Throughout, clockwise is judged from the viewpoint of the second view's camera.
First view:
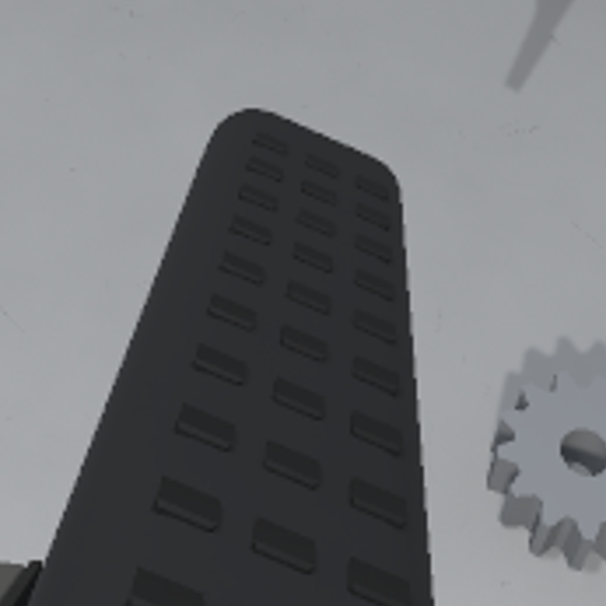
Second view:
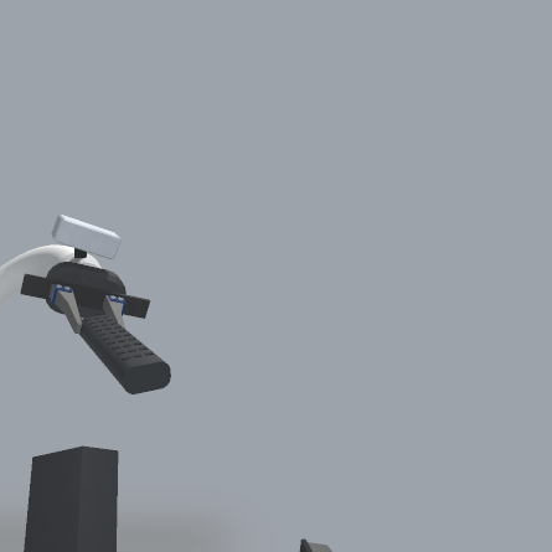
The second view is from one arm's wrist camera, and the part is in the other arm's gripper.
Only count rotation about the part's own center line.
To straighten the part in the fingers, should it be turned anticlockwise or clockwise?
Clockwise
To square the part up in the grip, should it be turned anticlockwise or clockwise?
Clockwise
